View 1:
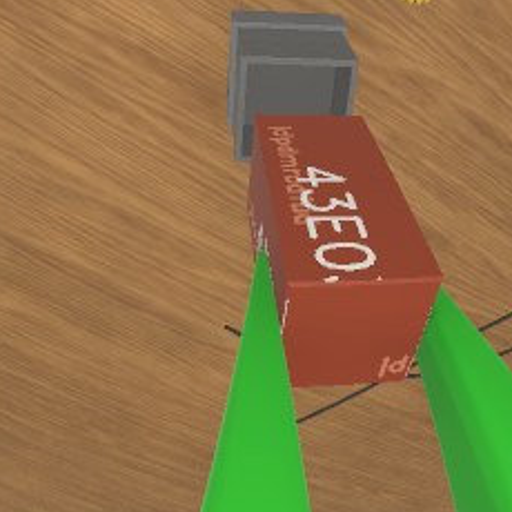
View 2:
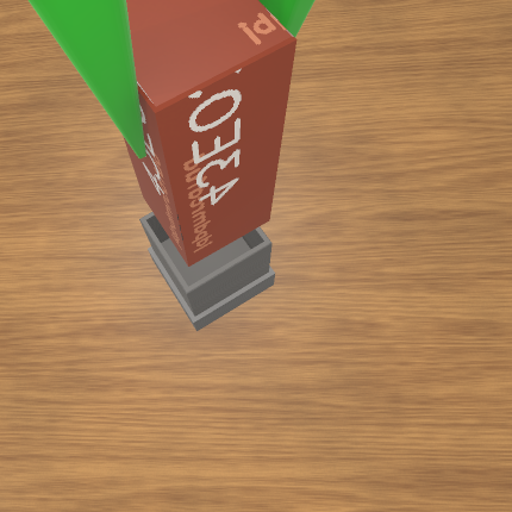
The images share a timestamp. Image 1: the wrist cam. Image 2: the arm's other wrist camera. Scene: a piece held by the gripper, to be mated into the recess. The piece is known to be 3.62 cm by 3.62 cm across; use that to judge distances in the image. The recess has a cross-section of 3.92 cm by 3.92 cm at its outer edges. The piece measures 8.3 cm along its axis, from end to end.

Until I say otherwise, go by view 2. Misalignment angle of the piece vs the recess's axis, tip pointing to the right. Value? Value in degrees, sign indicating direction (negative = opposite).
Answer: -2
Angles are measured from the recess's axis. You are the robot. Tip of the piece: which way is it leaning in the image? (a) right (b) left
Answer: b
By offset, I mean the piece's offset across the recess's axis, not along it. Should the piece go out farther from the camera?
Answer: Yes
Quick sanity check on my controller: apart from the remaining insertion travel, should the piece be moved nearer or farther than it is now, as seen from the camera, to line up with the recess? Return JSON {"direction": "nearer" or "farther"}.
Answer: {"direction": "farther"}
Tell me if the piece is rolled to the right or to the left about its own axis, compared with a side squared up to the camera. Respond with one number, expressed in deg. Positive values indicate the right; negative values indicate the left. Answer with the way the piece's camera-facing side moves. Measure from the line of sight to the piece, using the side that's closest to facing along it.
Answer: +26
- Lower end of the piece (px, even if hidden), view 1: (303, 161)
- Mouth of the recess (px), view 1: (295, 113)
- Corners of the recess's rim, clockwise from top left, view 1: (247, 63), (352, 67), (339, 159), (241, 157)
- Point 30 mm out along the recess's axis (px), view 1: (305, 152)
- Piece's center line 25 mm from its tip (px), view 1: (315, 202)
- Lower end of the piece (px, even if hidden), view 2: (205, 209)
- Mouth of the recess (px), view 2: (203, 230)
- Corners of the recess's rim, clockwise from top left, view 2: (145, 219), (217, 178), (264, 241), (188, 286)
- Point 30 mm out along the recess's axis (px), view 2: (196, 195)
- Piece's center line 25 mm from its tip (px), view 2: (201, 172)
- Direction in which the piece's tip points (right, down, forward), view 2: [0.07, 0.36, 0.93]
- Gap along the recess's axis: 26 mm
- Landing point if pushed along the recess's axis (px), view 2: (210, 239)
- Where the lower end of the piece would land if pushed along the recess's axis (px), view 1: (294, 126)
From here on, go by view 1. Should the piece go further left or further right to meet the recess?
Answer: right
